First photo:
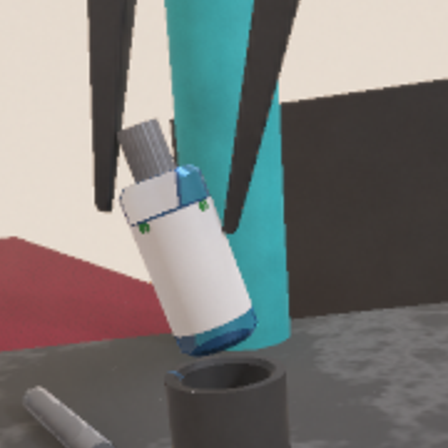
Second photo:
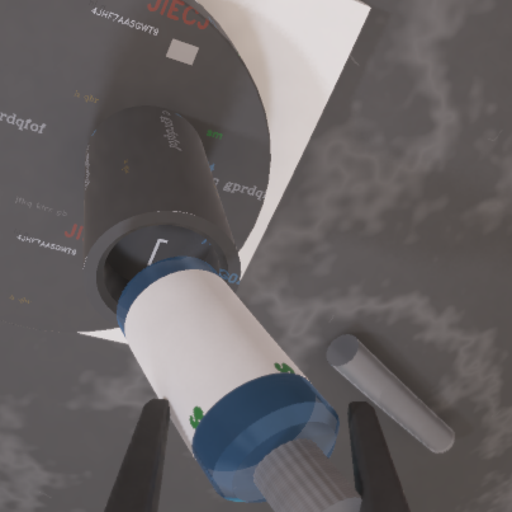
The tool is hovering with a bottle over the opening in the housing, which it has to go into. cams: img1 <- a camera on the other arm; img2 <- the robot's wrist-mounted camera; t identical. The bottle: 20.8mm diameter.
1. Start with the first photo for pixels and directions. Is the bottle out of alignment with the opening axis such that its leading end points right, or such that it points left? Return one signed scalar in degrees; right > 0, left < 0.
16

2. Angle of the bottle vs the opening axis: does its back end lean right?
No

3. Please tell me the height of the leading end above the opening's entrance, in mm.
8 mm

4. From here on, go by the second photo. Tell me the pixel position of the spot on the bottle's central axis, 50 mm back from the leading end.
(310, 495)

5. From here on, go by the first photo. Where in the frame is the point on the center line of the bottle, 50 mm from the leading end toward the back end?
(145, 149)

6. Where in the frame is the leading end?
(221, 342)

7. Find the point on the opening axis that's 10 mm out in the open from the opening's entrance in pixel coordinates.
(221, 334)

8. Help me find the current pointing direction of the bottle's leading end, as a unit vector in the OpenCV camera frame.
[0.34, 0.90, 0.27]

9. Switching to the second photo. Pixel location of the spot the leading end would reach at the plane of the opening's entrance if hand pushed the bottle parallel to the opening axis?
(161, 270)

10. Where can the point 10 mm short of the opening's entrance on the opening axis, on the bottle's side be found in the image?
(168, 310)

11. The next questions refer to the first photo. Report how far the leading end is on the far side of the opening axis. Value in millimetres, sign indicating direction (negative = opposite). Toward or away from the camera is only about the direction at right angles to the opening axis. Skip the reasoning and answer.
-2

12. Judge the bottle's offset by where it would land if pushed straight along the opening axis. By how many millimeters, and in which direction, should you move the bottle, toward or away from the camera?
2 mm away from the camera

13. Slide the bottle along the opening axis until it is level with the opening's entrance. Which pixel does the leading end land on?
(224, 374)

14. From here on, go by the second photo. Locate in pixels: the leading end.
(166, 297)

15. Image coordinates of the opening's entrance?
(162, 278)

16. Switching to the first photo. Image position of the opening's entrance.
(225, 371)

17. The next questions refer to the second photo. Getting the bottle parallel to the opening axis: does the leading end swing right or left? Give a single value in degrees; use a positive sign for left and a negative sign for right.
-16

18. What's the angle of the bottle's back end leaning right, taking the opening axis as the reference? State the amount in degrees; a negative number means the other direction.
16
